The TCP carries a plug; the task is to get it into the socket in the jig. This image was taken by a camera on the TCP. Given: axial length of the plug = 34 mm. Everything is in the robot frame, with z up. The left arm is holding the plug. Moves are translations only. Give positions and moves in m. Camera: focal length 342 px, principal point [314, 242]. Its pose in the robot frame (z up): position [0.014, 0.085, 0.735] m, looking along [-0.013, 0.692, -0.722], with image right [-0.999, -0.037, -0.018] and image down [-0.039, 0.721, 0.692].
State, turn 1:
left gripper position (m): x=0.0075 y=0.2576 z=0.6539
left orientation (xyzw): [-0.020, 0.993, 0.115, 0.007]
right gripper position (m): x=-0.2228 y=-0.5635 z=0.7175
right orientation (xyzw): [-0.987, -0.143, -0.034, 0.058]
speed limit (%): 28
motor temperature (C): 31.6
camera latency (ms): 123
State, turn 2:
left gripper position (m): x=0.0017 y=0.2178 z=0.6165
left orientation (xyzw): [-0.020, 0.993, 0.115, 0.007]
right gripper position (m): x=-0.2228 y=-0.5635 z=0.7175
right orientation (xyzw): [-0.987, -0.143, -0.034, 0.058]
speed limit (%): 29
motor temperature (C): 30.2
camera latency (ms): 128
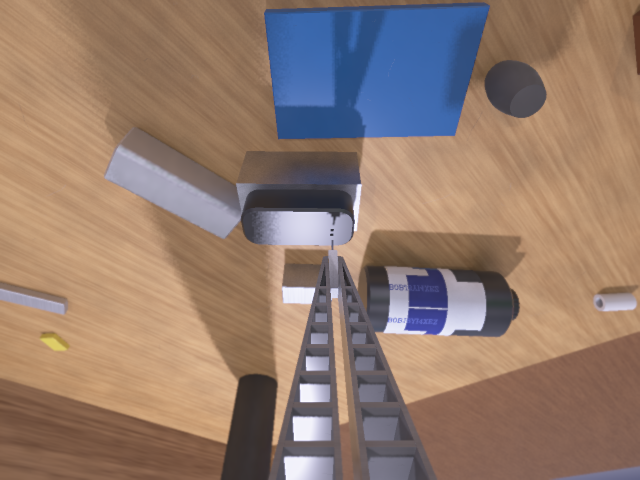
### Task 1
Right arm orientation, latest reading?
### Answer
[-0.987, -0.143, -0.034, 0.058]
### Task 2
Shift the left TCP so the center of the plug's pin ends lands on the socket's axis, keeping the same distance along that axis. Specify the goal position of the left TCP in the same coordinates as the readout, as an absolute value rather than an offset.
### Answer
x=0.0017 y=0.2180 z=0.6165
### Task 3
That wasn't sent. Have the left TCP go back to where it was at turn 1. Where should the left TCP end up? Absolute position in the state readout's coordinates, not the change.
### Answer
x=0.0075 y=0.2576 z=0.6539
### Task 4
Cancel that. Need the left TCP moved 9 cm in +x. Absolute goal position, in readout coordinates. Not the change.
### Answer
x=0.0917 y=0.2178 z=0.6165
